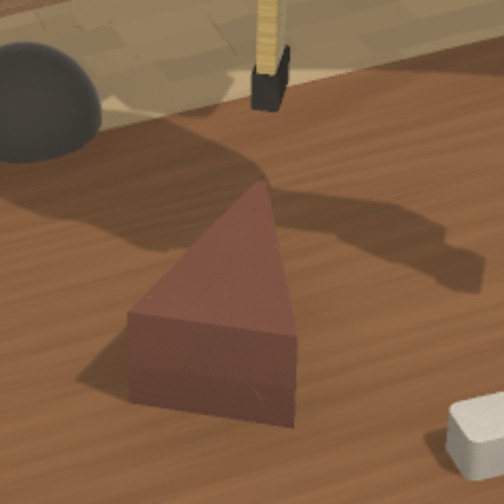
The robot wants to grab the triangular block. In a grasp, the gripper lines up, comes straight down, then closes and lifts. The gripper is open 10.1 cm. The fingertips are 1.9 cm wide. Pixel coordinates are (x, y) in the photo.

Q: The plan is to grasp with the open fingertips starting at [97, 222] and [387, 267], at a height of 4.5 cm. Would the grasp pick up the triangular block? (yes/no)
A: no
